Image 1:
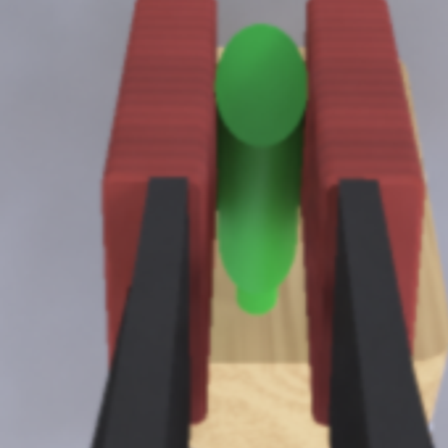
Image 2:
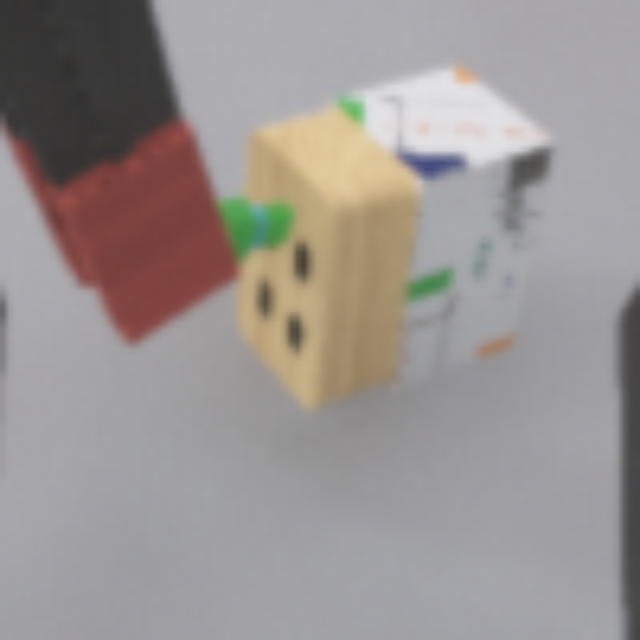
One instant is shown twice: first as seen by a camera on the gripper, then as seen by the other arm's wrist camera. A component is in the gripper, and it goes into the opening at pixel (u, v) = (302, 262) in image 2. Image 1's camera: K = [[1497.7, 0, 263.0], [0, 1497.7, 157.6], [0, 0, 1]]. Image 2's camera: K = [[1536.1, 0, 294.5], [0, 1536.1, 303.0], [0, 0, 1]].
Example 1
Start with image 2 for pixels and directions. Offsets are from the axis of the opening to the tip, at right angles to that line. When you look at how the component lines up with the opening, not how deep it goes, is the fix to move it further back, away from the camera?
Yes
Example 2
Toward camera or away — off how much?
7.1 mm toward the camera.
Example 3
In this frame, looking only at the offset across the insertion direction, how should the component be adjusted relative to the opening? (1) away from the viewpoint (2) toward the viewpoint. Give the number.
1
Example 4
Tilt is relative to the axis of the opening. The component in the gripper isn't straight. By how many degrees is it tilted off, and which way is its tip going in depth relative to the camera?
8°, tip away from the camera
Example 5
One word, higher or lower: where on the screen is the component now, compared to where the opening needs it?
higher
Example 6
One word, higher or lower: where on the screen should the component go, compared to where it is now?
lower
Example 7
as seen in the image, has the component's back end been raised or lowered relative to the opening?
it's been raised.
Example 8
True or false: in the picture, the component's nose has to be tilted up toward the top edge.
True
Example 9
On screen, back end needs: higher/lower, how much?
Lower, 5°
